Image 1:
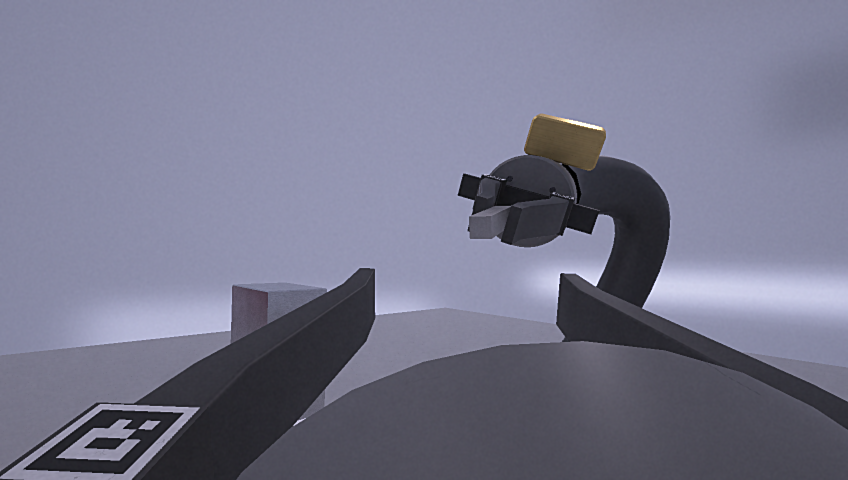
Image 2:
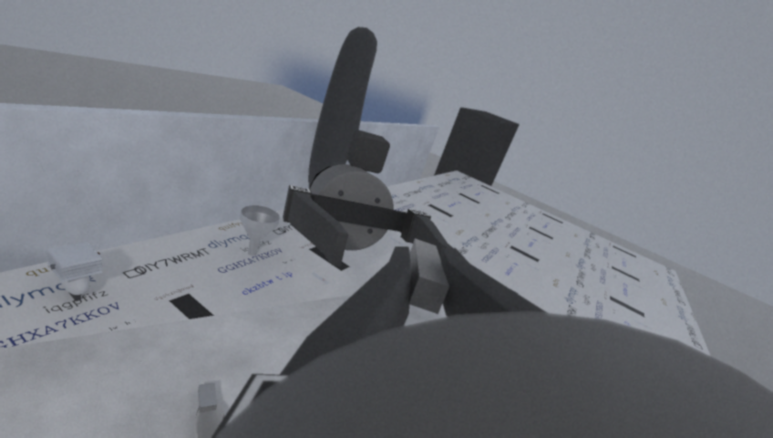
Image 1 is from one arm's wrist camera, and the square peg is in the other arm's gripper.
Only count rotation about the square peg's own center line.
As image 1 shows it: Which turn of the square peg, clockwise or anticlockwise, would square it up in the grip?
clockwise
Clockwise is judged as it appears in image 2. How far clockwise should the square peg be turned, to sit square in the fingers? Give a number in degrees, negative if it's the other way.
-18
